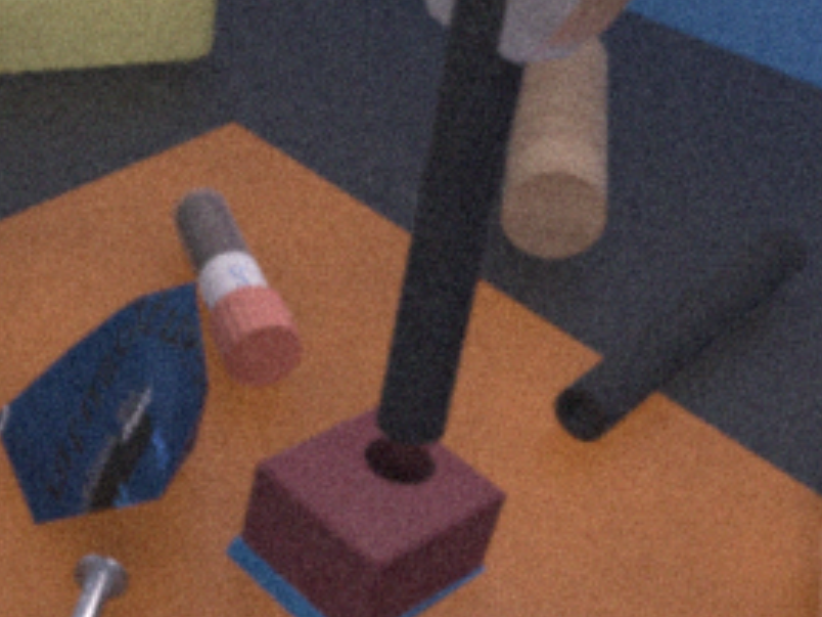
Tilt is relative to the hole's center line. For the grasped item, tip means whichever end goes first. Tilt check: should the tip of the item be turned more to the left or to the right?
left
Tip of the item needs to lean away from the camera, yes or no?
Yes
